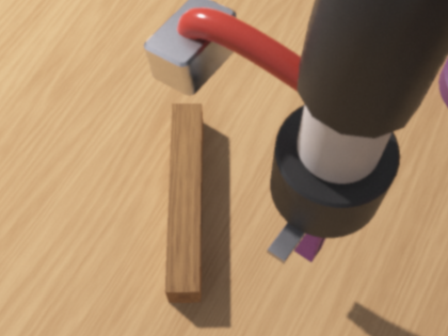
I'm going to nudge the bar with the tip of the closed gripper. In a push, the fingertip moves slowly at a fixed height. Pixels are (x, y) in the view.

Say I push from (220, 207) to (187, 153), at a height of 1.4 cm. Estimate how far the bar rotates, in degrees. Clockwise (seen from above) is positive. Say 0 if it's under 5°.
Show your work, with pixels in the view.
In the view, it goes mostly up.
The center of mass is at (185, 198).
The push's line passes right of the center of mass.
Pushing up, right of the center of mass, turns it counterclockwise.
Answer: -13
